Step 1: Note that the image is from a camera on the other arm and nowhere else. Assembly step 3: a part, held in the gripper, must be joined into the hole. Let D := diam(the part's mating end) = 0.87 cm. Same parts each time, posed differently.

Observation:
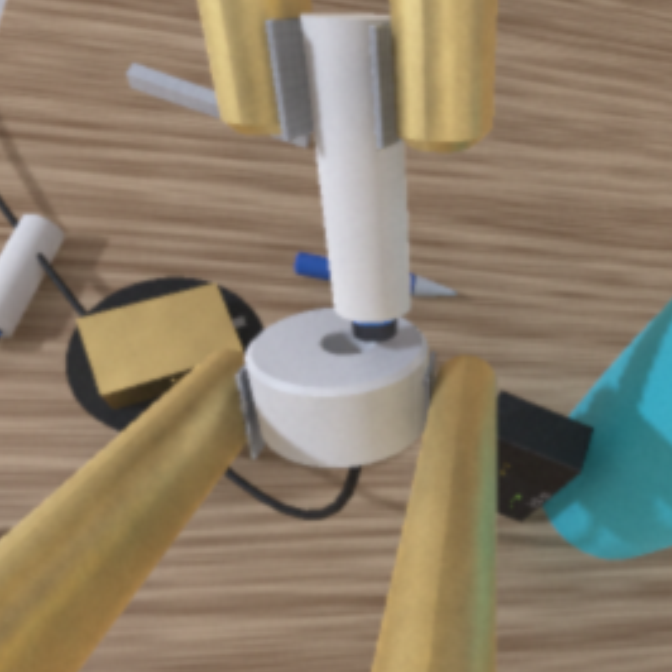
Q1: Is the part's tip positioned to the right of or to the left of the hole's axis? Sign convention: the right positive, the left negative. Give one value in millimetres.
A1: 5.2
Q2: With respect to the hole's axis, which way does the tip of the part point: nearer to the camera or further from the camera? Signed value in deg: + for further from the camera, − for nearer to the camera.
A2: 0
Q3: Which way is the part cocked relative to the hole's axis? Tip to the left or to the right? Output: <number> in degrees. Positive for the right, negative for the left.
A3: 0

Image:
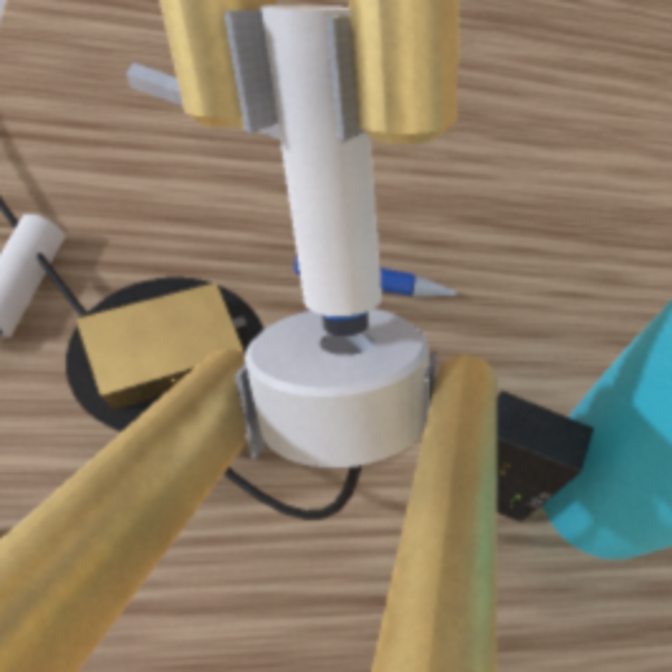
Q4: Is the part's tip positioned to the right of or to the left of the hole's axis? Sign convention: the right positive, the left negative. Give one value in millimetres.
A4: 0.0
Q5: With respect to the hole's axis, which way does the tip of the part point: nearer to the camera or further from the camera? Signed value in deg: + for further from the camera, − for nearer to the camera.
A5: 0
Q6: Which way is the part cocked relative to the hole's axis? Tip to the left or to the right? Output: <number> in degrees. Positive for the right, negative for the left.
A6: 0

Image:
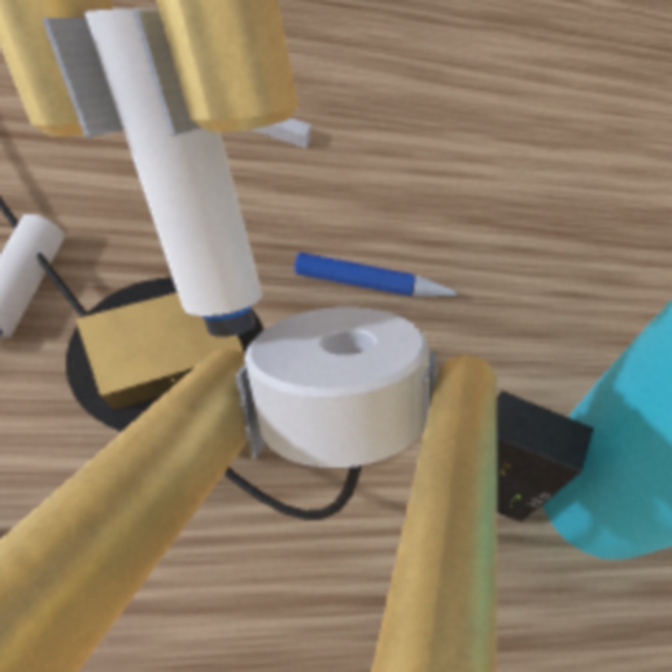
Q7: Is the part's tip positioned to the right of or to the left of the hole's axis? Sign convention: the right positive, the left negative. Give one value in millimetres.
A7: -20.7
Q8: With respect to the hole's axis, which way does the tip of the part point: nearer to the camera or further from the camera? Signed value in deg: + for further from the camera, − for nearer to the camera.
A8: -4
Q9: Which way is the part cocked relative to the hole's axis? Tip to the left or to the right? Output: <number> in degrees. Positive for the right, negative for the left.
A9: 4

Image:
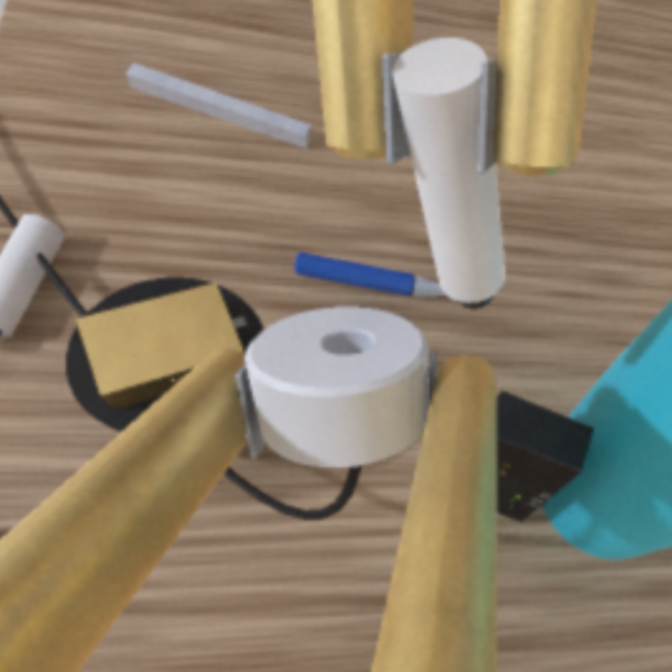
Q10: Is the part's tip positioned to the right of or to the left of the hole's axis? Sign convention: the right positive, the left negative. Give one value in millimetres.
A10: 26.0
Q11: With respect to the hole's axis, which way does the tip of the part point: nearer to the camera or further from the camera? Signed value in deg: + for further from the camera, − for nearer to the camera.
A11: 24
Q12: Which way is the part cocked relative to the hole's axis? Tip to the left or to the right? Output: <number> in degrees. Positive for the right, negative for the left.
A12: 9
